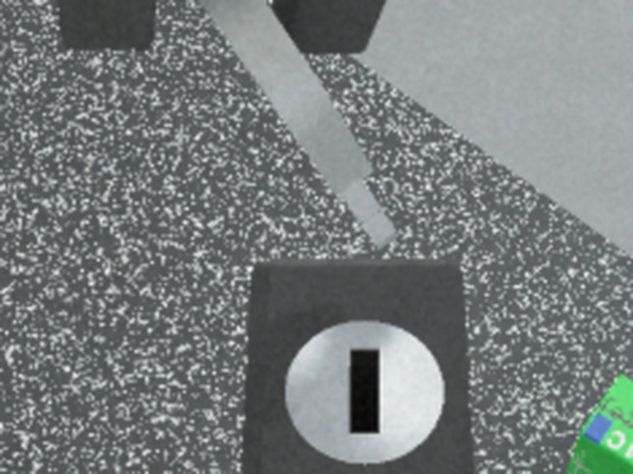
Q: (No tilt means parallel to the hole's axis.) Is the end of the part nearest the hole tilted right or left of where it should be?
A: right
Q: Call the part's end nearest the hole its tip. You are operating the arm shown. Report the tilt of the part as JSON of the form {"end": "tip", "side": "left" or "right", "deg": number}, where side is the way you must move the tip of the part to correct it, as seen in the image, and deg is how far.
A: {"end": "tip", "side": "left", "deg": 16.2}
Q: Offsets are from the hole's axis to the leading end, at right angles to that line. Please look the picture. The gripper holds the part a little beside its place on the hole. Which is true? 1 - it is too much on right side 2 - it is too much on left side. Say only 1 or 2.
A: 1
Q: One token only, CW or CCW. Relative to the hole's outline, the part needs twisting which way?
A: CW
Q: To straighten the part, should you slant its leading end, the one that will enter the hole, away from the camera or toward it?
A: toward
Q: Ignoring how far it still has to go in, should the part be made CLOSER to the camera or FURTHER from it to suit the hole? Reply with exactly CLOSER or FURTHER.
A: CLOSER
